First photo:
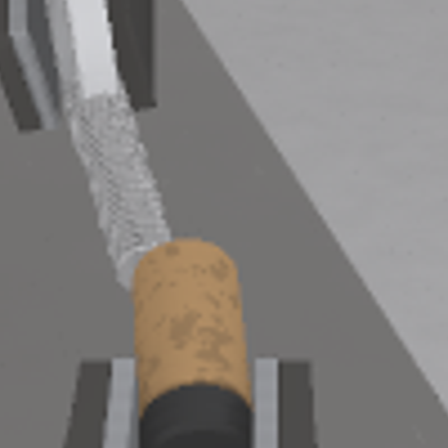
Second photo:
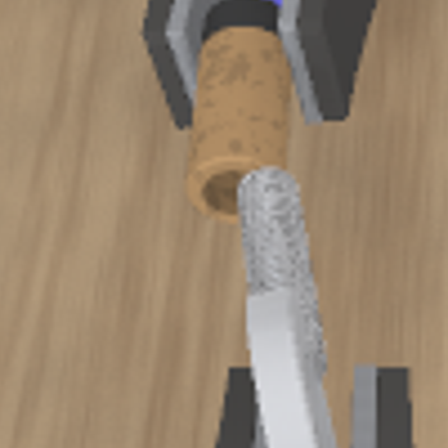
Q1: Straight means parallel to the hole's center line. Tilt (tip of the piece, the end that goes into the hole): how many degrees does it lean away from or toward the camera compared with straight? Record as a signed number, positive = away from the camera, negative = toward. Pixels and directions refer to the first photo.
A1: 7.8°

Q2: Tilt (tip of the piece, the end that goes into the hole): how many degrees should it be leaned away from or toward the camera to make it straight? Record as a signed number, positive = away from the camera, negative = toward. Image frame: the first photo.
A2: -7.8°

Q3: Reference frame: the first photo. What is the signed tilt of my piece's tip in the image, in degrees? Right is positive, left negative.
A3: 9.7°

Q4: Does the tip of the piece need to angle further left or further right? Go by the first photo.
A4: Further left

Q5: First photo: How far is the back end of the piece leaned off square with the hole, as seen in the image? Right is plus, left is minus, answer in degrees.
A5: -9.7°

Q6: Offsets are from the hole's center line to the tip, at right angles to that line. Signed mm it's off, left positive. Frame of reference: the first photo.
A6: 3 mm

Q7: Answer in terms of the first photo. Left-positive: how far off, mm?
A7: 3 mm
